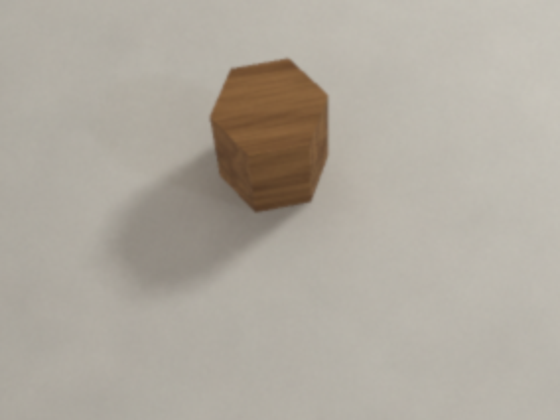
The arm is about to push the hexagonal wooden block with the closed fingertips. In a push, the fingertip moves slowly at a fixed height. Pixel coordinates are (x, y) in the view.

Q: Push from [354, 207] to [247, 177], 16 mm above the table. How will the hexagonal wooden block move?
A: It slides, and turns clockwise by about 50° (seen from above).

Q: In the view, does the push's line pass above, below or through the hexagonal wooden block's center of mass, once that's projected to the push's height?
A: Below it

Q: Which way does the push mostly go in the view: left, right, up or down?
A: left
